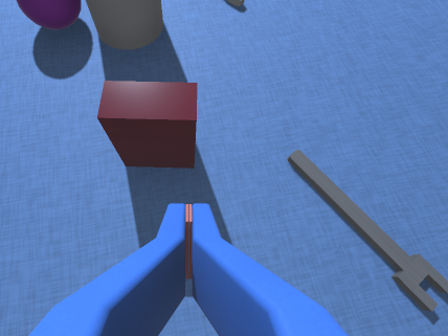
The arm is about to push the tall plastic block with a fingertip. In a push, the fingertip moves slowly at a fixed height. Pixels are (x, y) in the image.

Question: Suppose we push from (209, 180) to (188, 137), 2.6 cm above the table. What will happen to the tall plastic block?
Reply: It slides, and turns counterclockwise by about 35° (seen from above).

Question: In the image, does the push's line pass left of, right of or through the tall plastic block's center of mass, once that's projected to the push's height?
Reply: Right of it

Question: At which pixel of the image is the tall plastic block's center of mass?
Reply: (155, 131)

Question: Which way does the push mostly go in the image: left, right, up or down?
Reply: up
